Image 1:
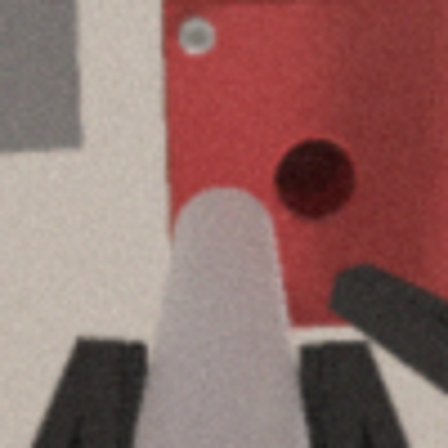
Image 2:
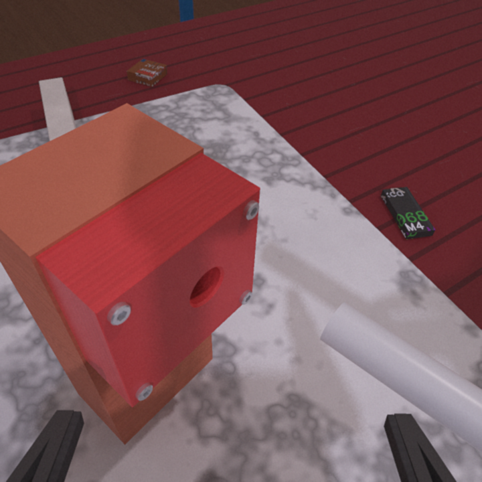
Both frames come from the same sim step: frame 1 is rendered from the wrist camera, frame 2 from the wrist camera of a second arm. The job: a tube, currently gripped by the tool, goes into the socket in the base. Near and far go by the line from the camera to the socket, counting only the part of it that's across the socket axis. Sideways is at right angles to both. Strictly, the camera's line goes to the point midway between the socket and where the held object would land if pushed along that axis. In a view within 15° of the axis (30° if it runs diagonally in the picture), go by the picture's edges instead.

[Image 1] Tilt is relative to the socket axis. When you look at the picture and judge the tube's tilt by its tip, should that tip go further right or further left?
The tip should go further left.

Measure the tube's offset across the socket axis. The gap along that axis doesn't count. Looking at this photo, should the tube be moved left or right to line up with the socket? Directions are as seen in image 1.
It should be moved right.

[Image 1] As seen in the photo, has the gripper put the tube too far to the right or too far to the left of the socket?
It has put it too far to the left.

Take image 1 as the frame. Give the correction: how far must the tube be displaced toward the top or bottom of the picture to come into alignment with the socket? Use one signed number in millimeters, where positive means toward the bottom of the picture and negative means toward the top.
-0.9 mm
